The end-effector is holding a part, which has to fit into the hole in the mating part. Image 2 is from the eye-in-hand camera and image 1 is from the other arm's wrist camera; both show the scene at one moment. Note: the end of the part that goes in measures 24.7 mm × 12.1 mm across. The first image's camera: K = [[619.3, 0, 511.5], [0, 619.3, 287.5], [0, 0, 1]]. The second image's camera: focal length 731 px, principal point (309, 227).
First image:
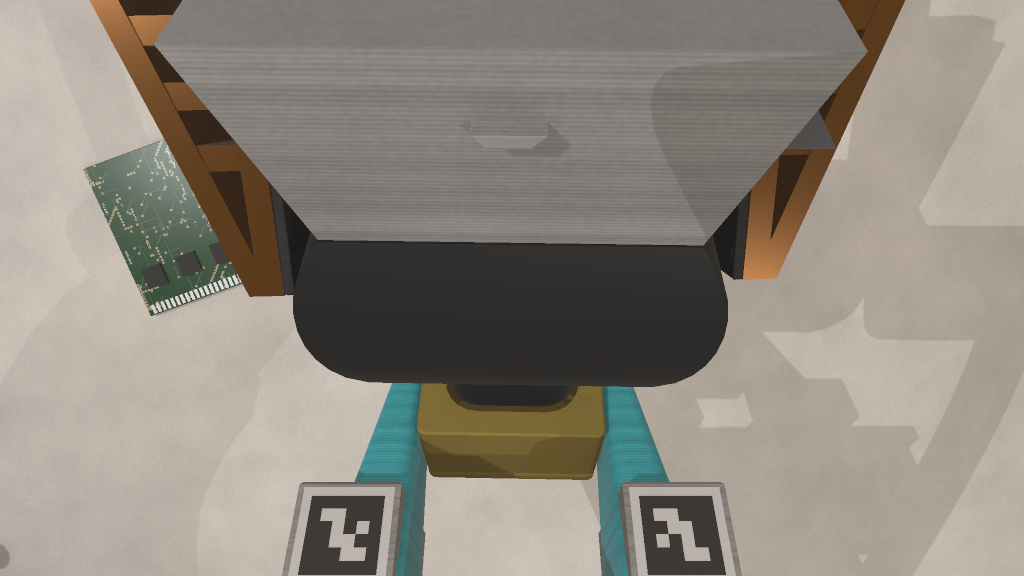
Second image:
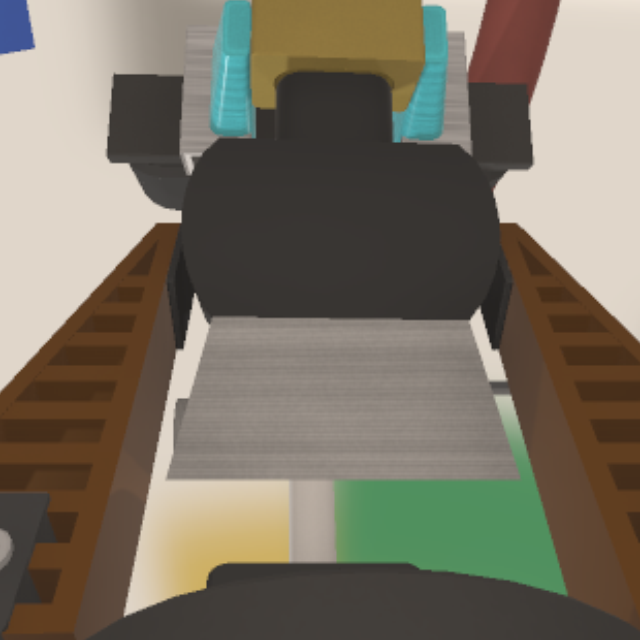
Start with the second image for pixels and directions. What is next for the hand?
It's lined up and straight, so slide it straight in.
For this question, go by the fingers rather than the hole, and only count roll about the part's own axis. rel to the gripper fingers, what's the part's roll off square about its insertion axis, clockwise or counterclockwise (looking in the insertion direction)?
clockwise
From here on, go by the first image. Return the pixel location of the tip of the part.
(511, 379)
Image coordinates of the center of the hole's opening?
(512, 380)
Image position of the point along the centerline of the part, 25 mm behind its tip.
(511, 305)
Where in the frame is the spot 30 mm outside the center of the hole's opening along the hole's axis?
(512, 288)
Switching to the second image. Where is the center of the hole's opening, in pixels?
(334, 85)
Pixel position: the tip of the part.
(333, 86)
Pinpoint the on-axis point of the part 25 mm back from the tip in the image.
(334, 195)
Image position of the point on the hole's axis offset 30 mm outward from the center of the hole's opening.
(335, 217)
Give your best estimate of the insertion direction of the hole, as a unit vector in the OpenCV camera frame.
[0.00, -0.95, 0.32]
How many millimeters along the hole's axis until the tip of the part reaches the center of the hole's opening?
0.2 mm
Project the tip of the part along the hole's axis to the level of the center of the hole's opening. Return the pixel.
(333, 85)
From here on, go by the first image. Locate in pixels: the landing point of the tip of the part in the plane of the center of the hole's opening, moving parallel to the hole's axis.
(511, 379)
